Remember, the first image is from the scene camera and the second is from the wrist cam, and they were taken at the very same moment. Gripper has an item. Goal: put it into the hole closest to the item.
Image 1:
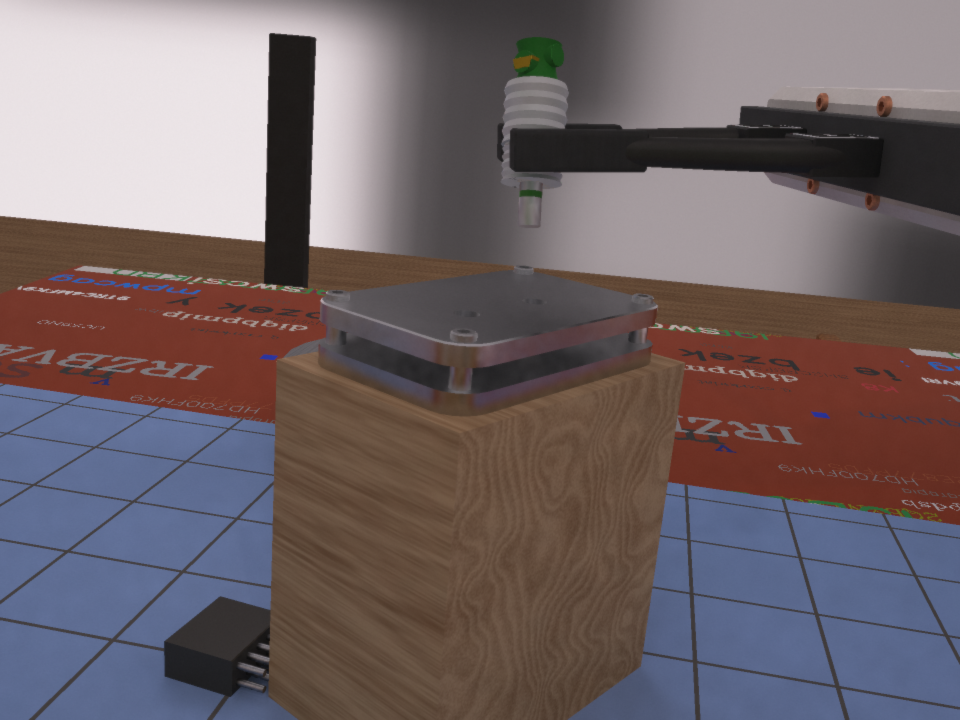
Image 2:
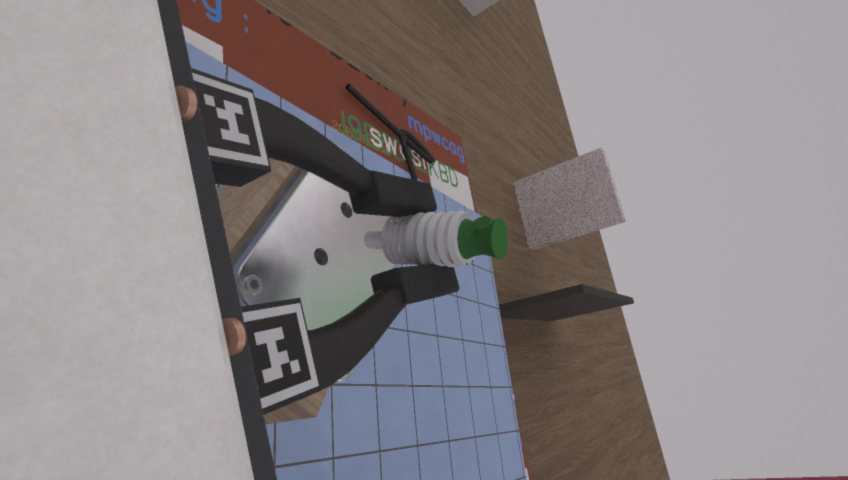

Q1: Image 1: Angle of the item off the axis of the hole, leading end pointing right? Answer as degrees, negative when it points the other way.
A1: 2
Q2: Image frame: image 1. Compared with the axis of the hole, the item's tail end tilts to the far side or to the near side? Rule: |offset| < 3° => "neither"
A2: Far side
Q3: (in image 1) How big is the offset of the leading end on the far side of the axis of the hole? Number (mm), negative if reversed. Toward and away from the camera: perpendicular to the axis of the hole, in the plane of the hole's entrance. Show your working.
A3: Image 1: leading end at [528, 226], hole at [534, 301]
Image 2: leading end at [369, 239], hole at [321, 256]
Let g be the gap along the axis, d the offset away from image 1's camera, and s the offset to the right in image 1
s ≈ -3.4 mm
In image 1 it looks 18.6 mm out along the axis: 0.98 g + 0.22 d = 18.6
In image 2 it looks 0.7 mm across the axis (down is positive): 0.93 d - 0.38 s = 0.7
Solving: g = 19.1 mm, d = -0.6 mm
Answer: -0.6
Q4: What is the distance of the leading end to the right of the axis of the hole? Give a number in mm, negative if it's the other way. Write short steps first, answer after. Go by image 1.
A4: Leading end at [528, 226], hole at [534, 301]
Gap along the axis ≈ 19.2 mm
Pushed straight in, it lands at [521, 300]
Its miss has a component of 13.1 px left
Scale that way ≈ 3.89 px/mm
Offset = 13.1 / 3.89 = 3.4 mm
Answer: -3.4
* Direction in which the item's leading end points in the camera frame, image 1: [-0.06, 1.00, -0.02]
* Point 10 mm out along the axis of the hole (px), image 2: [342, 248]
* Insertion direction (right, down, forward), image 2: [-0.81, 0.29, 0.51]
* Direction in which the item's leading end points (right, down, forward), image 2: [-0.84, 0.01, 0.54]
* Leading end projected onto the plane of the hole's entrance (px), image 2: [328, 256]
